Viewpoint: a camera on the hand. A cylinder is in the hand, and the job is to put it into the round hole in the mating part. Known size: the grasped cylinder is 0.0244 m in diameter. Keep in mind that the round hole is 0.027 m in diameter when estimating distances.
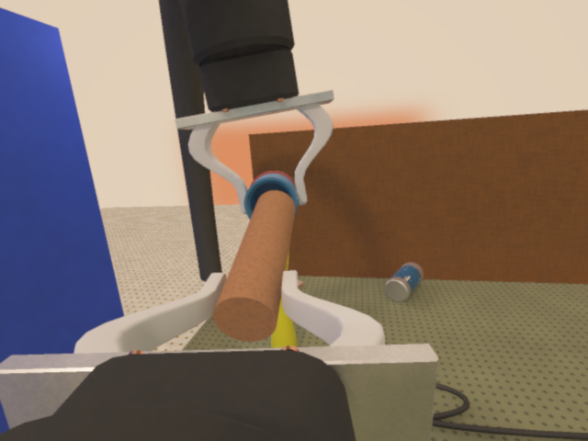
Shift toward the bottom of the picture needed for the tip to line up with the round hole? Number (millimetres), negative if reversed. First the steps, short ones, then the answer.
Tip at [275, 208], round hole at [270, 204]
Gap along the axis ≈ 3.8 mm
Pushed straight in, it lands at [276, 206]
Its miss has a component of 2.7 px toward the bottom of the picture
Scale that way ≈ 1.55 px/mm
Offset = 2.7 / 1.55 = 1.7 mm
Answer: -1.7

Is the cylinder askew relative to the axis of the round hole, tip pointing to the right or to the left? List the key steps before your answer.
Tip at [275, 208]
50 mm back along its center line: [262, 257]
If it were straight, that would be at [269, 230]
The difference has a component of 8.4 px to the left
At about 2.1 px/mm, that's 8.4 / 2.1 = 4.0 mm
Its rear end leans asin(4.0 / 50) = 5° that way, so its tip points to the right
Answer: Right

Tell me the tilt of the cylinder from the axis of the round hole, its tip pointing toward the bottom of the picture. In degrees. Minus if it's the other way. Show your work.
Tip at [275, 208]
50 mm back along its center line: [262, 257]
If it were straight, that would be at [269, 230]
The difference has a component of 29.0 px toward the bottom of the picture
At about 2.0 px/mm, that's 29.0 / 2.0 = 14.5 mm
Its rear end leans asin(14.5 / 50) = 17° that way, so its tip points toward the top of the picture
Answer: -17

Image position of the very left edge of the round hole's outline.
[249, 204]

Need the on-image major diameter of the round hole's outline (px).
43

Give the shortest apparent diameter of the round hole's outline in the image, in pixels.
41

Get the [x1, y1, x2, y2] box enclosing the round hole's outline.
[249, 183, 292, 224]

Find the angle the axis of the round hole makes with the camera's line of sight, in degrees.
12

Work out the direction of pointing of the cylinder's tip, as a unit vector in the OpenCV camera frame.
[0.08, -0.51, 0.85]
